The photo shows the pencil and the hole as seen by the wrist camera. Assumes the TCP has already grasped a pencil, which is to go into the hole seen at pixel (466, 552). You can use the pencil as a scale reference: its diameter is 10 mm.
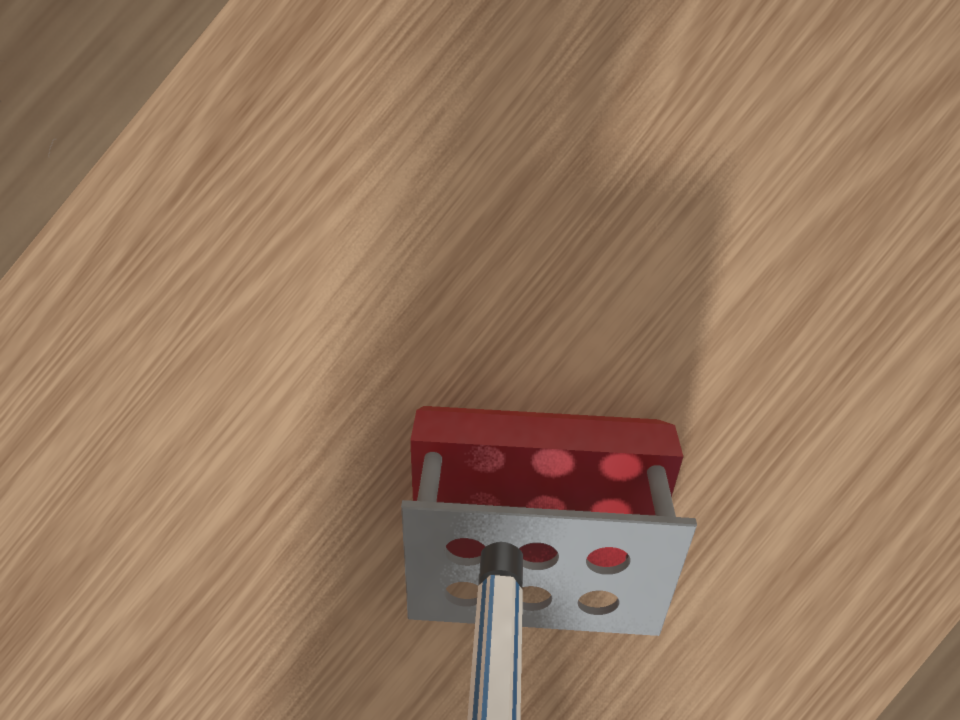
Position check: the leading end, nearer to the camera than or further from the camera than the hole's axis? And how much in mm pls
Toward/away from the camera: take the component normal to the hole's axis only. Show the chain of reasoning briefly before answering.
Leading end at (502, 552), hole at (466, 552)
Gap along the axis ≈ 11.0 mm
Pushed straight in, it lands at (503, 516)
Its miss has a component of 38.0 px nearer to the camera
Scale that way ≈ 2.54 px/mm
Offset = 38.0 / 2.54 = 15.0 mm
So: nearer, 15.0 mm
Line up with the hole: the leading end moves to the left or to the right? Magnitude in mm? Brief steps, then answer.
Leading end at (502, 552), hole at (466, 552)
Gap along the axis ≈ 11.0 mm
Pushed straight in, it lands at (503, 516)
Its miss has a component of 35.0 px to the right
Scale that way ≈ 3.91 px/mm
Offset = 35.0 / 3.91 = 9.0 mm
So: left, 9.0 mm
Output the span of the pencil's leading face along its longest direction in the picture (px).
34 px
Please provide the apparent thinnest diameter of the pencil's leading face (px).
22 px
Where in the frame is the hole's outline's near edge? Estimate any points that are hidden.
(466, 538)
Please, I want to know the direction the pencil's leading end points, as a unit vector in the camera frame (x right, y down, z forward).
[0.07, -0.57, 0.82]
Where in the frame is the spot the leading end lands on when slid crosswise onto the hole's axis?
(462, 588)
